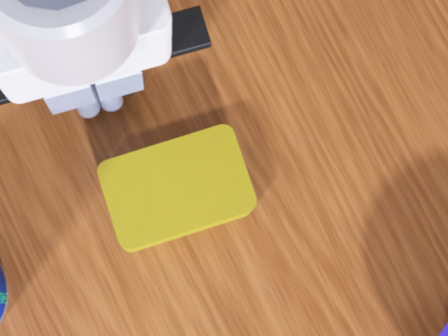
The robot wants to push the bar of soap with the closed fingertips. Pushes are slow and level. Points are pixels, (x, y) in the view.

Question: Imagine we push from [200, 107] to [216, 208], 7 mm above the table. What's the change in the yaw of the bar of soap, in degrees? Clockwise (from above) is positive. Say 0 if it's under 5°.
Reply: 47
